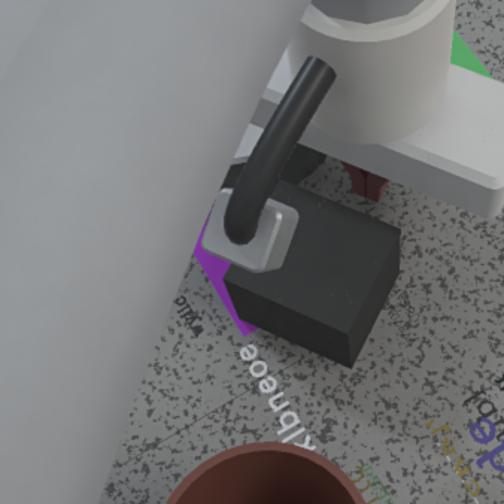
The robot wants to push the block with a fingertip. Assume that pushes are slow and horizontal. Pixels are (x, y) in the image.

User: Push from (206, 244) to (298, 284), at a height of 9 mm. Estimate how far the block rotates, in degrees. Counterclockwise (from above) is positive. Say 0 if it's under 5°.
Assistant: 0
